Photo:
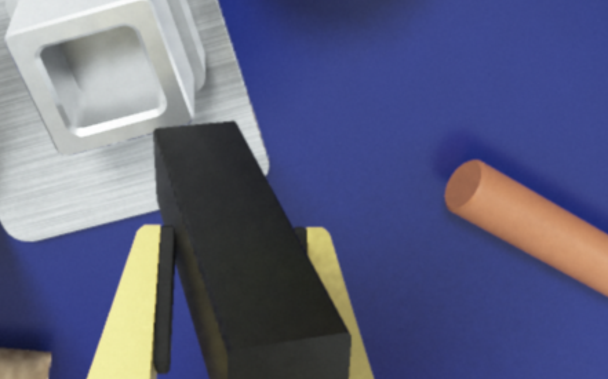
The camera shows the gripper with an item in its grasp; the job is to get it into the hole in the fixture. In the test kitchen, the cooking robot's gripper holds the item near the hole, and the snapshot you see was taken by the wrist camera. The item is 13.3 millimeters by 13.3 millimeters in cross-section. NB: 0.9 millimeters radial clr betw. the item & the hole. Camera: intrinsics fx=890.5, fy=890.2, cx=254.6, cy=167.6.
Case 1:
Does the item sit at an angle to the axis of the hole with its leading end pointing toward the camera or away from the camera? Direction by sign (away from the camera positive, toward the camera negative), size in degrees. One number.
8

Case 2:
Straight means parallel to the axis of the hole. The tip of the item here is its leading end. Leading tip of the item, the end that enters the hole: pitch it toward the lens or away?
Toward the lens

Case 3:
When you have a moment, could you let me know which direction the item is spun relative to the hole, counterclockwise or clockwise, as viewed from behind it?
Clockwise

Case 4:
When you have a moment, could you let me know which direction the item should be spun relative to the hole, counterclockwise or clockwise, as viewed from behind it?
Counterclockwise

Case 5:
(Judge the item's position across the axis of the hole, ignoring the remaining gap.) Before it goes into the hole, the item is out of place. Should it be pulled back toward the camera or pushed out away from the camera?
Pulled back

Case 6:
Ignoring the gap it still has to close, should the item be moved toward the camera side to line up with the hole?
Yes

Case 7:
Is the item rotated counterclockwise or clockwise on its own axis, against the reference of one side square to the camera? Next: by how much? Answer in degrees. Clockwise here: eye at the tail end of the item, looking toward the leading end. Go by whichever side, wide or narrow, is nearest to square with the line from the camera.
Clockwise, 18°

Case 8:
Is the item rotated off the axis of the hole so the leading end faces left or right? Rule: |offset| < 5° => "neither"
Left

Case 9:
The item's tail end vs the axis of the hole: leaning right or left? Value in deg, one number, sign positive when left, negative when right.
-9
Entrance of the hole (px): (101, 81)
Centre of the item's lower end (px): (196, 162)
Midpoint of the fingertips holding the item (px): (233, 232)
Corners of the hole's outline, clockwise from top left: (35, 51), (132, 25), (164, 109), (73, 133)
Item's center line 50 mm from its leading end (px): (278, 365)
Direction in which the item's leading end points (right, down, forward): [-0.24, -0.45, 0.86]
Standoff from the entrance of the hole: 4.0 mm
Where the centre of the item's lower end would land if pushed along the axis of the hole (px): (196, 148)
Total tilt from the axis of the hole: 12°
